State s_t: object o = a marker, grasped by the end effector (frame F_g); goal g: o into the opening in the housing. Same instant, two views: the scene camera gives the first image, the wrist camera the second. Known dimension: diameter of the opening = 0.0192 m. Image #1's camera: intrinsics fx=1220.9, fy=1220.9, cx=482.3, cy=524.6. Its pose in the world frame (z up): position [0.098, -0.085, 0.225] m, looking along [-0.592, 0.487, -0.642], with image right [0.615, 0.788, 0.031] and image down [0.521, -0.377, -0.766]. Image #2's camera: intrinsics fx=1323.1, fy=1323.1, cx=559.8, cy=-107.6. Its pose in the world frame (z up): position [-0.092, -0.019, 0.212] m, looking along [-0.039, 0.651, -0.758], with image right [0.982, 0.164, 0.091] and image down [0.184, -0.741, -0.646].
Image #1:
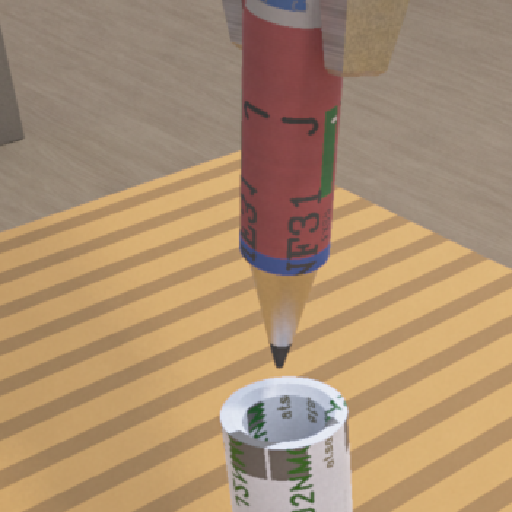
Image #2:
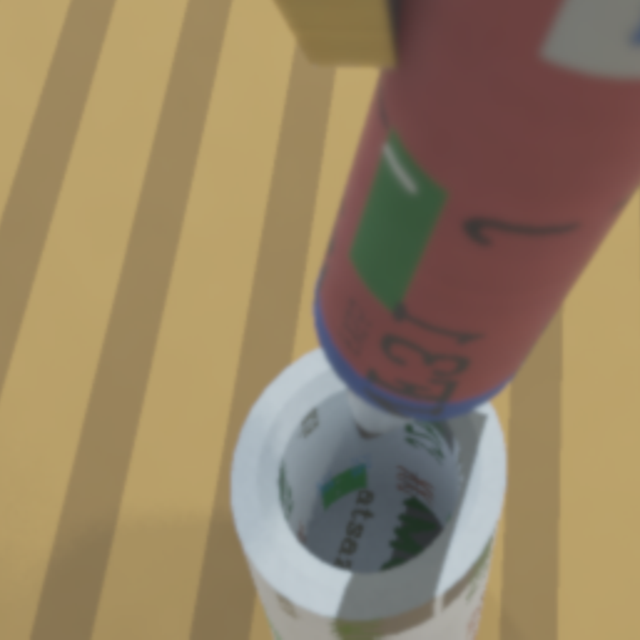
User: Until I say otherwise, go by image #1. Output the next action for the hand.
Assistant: Swing the marker's rear end 6° left and 8° away from the camera, pivoting on its leading end. Then push it straight in.
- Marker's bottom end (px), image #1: x=279, y=366
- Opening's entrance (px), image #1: x=284, y=411
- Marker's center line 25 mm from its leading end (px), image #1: x=283, y=271
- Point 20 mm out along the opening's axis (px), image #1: x=277, y=334
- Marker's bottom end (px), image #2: x=367, y=430
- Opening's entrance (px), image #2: x=370, y=468
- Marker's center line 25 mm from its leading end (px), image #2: x=413, y=332
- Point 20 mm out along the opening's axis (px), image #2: x=366, y=400
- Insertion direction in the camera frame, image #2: [-0.09, 0.65, 0.76]
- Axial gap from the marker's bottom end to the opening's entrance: 12 mm
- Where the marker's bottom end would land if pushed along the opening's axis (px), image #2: x=369, y=469
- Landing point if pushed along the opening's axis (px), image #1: x=283, y=412
